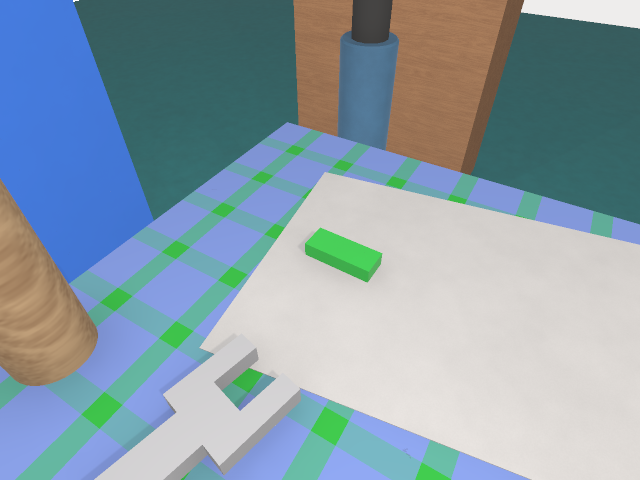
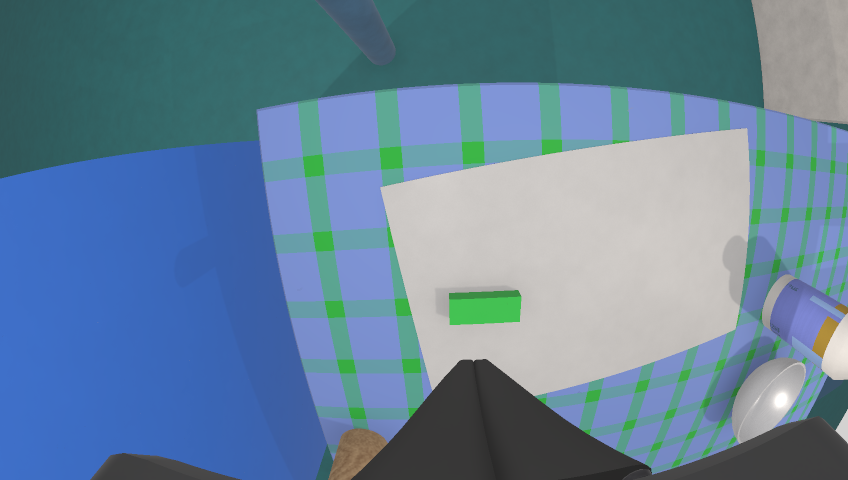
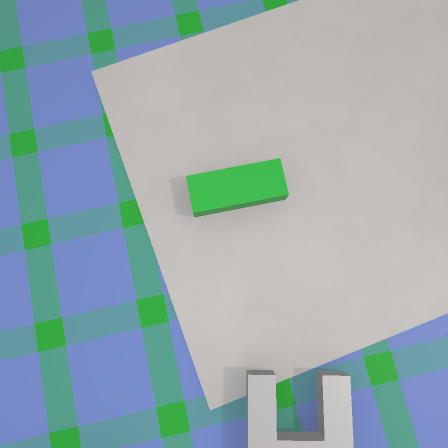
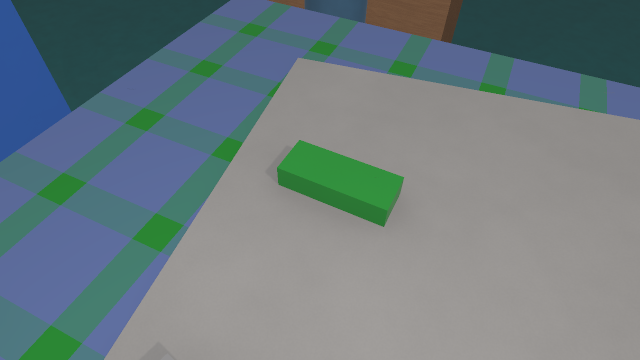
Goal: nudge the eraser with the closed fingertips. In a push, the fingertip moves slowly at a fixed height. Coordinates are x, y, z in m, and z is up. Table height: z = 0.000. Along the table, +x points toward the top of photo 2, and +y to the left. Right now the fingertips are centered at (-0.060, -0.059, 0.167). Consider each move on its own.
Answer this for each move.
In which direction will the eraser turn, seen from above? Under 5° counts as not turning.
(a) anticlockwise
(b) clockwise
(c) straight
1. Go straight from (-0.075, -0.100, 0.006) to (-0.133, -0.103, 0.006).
b
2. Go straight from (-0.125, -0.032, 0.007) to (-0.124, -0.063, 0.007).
c
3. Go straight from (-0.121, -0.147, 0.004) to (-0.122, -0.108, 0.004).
c
